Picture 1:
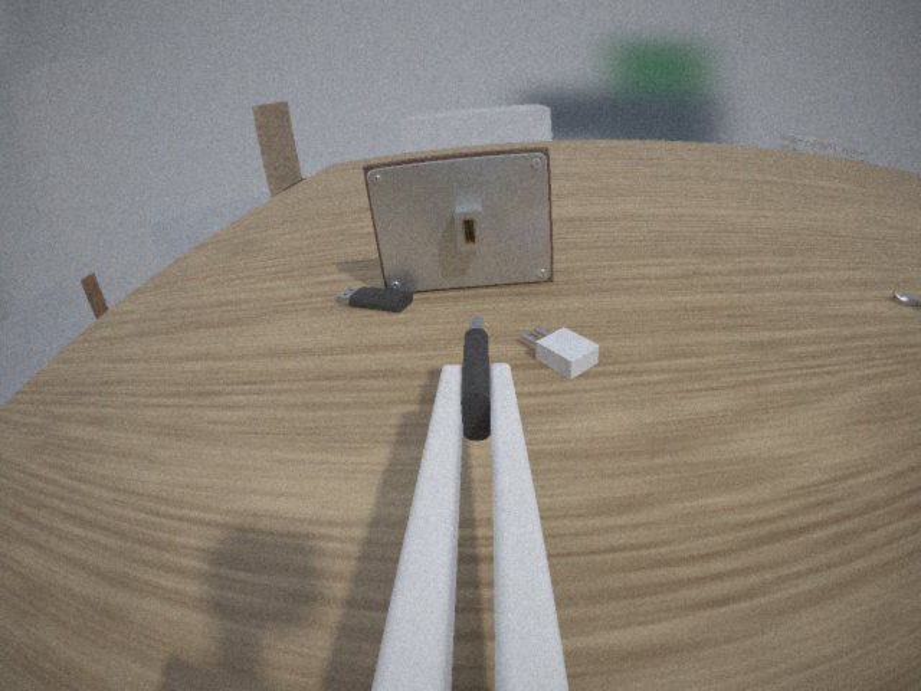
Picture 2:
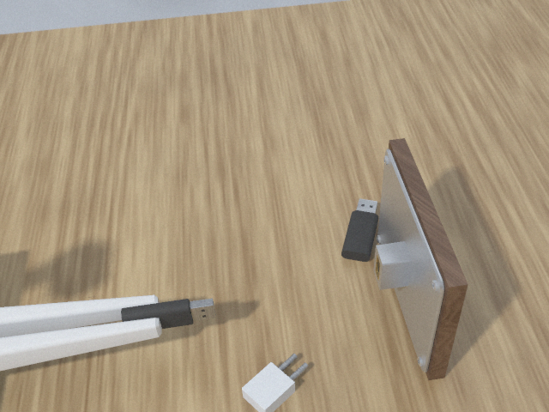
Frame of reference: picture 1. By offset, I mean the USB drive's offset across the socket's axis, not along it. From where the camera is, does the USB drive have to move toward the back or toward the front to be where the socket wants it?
front
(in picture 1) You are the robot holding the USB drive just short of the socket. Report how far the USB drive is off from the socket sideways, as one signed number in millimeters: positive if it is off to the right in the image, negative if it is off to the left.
+4.2 mm
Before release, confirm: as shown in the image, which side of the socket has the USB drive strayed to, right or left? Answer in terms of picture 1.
Right
